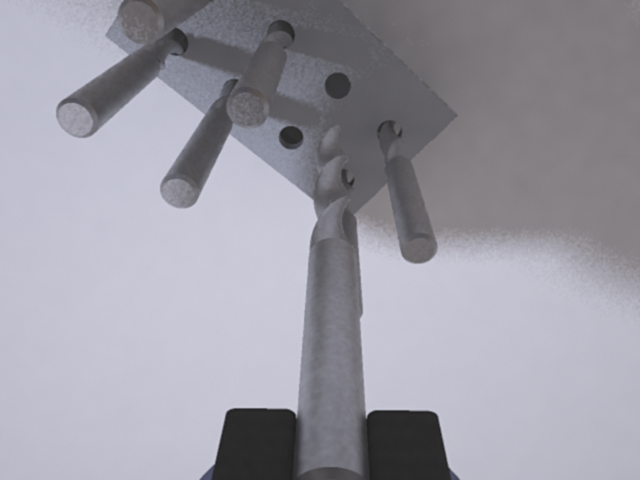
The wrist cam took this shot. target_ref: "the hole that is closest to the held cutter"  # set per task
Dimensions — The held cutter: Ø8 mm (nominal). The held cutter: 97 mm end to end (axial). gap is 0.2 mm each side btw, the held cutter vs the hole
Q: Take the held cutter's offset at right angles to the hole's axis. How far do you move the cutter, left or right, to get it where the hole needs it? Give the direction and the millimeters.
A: 1.4 mm right
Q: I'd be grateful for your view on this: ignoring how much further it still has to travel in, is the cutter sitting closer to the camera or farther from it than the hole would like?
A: farther
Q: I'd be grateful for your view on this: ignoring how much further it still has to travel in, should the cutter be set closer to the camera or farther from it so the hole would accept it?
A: closer
